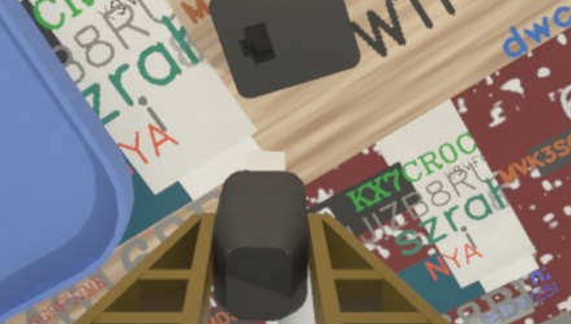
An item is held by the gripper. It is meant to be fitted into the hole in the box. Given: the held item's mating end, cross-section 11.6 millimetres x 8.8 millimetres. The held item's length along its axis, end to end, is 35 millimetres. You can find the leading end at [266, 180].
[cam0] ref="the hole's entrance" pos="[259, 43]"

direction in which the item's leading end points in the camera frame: [0.04, -0.18, 0.98]
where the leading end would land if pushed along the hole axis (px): [277, 57]
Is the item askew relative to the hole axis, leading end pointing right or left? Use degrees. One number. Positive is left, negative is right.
+0.3
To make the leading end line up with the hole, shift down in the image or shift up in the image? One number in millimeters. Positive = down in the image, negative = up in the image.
-4.3
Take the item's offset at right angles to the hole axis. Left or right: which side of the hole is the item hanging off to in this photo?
right
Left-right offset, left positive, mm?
-5.6 mm
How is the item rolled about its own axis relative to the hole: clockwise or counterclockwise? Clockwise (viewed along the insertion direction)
clockwise
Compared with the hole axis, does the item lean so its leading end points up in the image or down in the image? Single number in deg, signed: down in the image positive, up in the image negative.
+2.6
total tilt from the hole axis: 2.6 deg
